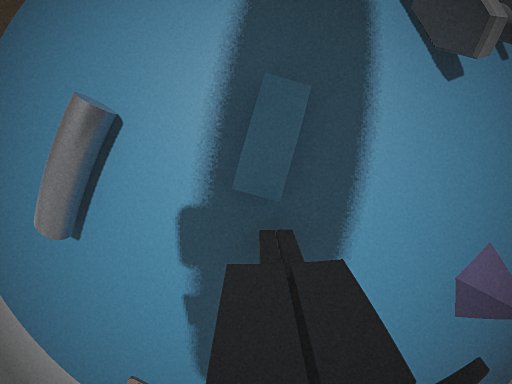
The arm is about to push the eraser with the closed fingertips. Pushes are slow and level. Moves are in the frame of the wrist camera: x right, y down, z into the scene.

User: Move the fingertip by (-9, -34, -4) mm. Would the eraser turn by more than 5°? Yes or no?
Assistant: Yes
